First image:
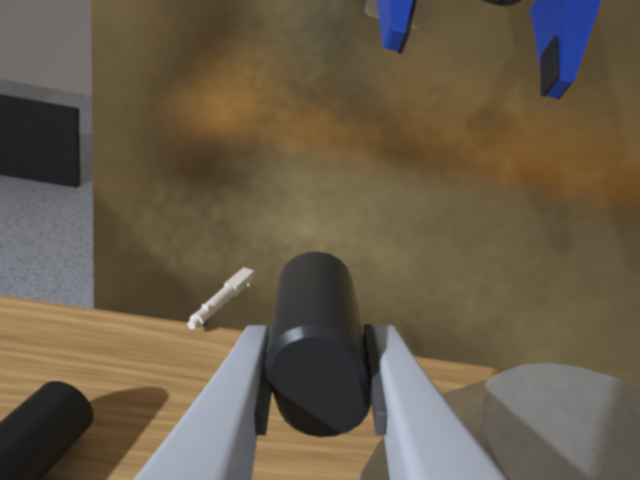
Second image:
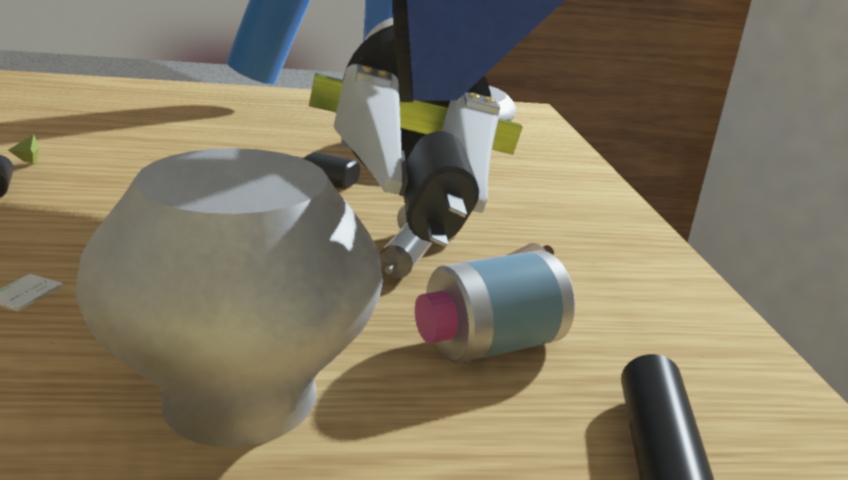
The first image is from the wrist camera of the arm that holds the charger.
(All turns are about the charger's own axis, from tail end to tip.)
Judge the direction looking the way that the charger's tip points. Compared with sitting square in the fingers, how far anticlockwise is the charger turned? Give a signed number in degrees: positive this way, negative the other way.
14
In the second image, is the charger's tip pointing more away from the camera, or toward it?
Toward
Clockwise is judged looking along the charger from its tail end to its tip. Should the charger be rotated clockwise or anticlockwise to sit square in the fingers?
Clockwise
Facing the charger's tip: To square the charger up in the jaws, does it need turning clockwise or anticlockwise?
Anticlockwise
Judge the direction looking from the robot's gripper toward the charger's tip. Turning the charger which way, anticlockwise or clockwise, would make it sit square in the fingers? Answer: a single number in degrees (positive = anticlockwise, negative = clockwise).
-14
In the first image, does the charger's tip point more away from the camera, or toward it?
Away
